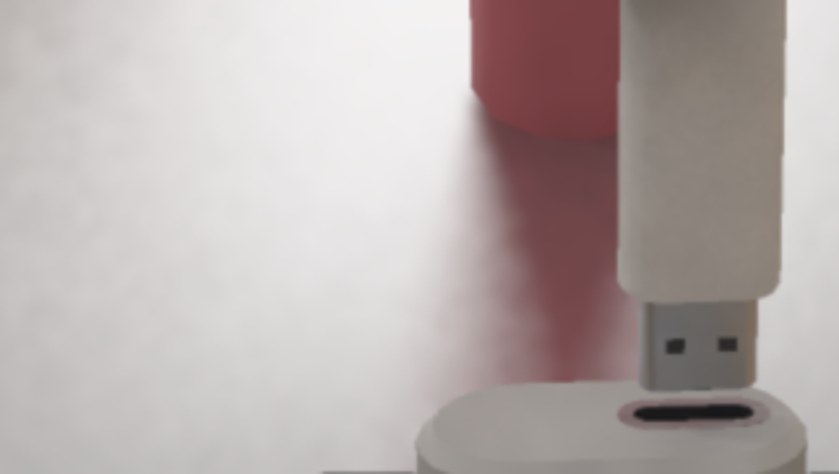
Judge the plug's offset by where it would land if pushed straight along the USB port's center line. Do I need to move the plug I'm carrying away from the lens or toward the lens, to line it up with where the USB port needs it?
I need to move it away from the lens.
